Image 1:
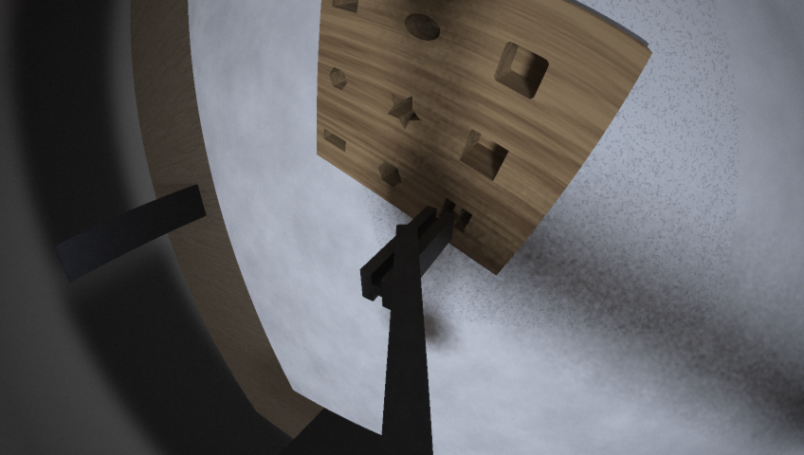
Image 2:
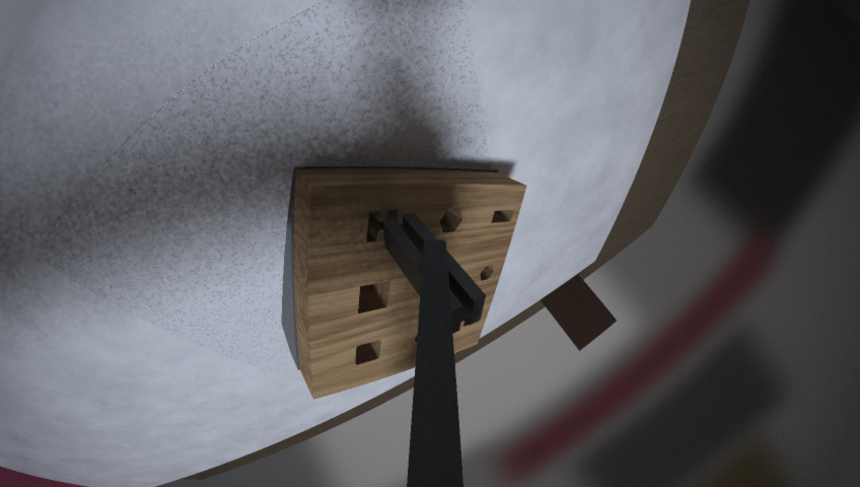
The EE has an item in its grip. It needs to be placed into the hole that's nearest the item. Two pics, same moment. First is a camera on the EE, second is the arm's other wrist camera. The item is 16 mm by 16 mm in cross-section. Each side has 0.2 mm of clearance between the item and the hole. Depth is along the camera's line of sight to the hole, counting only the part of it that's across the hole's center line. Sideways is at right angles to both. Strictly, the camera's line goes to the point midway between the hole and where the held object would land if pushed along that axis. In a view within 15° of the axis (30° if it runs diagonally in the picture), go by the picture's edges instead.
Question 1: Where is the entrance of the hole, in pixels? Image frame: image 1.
(454,216)
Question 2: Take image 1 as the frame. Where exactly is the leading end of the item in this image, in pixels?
(439,222)
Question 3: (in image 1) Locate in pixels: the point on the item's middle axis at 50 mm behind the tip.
(389,277)
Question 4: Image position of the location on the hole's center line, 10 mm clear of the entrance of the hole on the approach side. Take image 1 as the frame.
(445,227)
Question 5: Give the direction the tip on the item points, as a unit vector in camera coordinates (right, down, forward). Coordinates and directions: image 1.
[0.51, -0.48, 0.71]
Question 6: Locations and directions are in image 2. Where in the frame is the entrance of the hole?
(382,226)
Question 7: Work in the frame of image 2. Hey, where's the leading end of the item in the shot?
(398,229)
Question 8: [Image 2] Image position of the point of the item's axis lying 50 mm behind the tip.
(453,299)
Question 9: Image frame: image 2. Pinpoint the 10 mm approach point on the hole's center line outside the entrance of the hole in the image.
(392,234)
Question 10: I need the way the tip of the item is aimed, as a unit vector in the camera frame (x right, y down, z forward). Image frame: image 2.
[-0.50, -0.59, 0.63]
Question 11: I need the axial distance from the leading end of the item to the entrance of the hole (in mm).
8 mm
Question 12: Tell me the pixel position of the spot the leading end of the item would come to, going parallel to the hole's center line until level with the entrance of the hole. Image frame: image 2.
(390,222)
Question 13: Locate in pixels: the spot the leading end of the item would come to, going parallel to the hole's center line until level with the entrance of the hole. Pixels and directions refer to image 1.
(447,213)
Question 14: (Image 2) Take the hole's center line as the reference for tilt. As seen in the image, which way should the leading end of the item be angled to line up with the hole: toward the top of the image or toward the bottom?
bottom
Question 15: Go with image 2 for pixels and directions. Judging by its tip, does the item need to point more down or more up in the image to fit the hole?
down
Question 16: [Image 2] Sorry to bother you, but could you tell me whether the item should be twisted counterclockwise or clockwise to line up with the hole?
Clockwise
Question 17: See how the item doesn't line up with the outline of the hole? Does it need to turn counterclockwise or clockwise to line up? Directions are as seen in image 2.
clockwise
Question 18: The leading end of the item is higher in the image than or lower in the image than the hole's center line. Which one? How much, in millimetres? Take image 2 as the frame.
Higher, 4 mm
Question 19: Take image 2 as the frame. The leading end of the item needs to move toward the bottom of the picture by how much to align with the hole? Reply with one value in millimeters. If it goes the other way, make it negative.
+4
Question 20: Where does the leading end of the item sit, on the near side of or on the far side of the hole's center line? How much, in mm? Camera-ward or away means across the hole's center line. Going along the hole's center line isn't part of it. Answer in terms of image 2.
Far side, 2 mm
